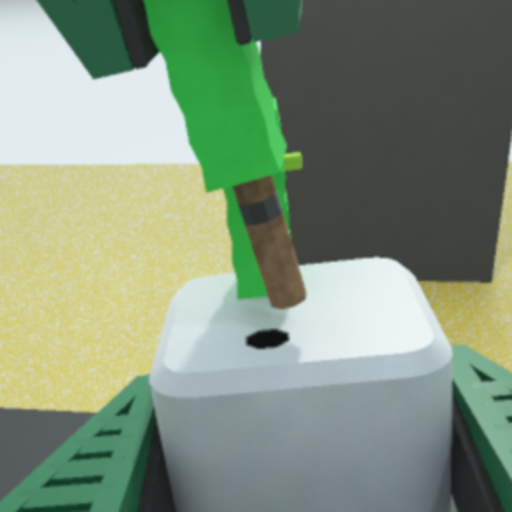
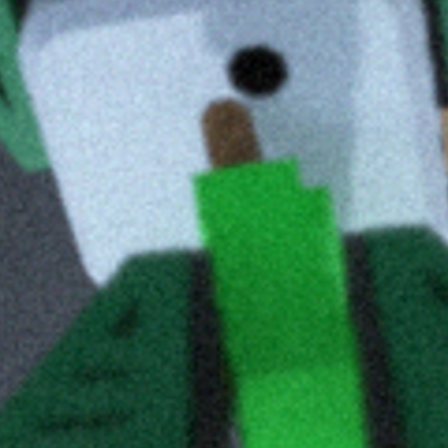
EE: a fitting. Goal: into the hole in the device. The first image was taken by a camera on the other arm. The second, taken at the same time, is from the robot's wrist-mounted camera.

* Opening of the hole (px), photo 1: (267, 338)
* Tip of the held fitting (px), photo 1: (289, 300)
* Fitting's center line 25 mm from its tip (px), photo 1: (209, 45)
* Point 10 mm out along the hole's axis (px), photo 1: (256, 244)
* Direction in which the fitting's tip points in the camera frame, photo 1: [0.31, 0.84, 0.44]
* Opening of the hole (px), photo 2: (257, 71)
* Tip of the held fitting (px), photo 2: (224, 119)
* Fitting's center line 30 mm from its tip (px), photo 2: (291, 382)
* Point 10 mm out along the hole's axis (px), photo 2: (251, 147)
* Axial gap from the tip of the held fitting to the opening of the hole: 3.2 mm
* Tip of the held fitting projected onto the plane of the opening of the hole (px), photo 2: (227, 95)
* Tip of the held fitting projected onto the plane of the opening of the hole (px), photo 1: (292, 329)
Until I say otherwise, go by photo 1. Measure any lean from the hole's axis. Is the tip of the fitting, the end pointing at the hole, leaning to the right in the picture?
Yes
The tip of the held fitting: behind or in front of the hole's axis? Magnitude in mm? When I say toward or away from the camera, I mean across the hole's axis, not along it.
Behind, 1.6 mm
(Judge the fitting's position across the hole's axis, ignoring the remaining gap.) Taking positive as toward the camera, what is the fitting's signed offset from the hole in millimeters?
-1.6 mm
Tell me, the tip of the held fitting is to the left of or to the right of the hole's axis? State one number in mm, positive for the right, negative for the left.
2.6
